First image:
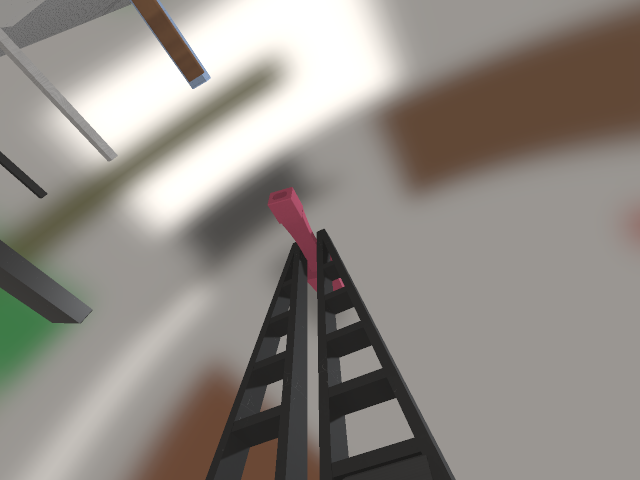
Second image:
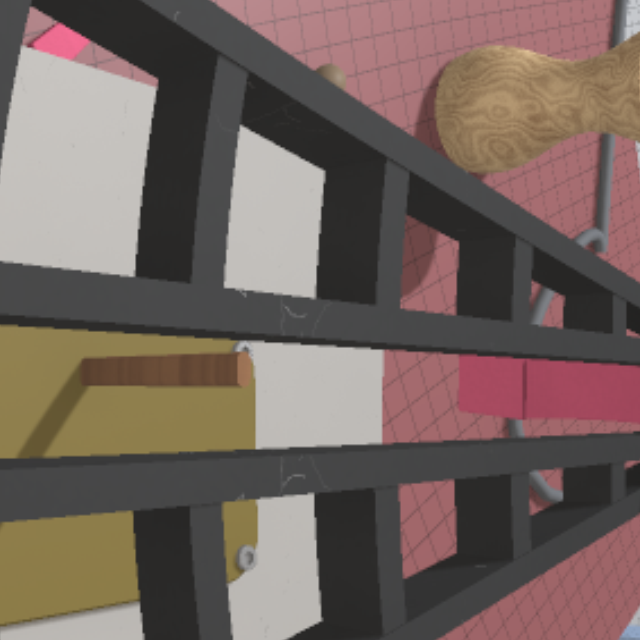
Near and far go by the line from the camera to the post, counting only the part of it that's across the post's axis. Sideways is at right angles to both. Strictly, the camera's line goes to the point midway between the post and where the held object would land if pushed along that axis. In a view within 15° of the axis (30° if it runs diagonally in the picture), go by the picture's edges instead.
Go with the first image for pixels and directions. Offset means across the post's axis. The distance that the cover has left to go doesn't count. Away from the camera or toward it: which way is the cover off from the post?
away

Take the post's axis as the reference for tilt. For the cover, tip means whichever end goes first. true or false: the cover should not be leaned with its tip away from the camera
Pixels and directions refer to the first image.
false

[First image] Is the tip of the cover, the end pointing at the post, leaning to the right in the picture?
Yes

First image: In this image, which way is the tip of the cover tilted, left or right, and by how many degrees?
Right, 3 degrees
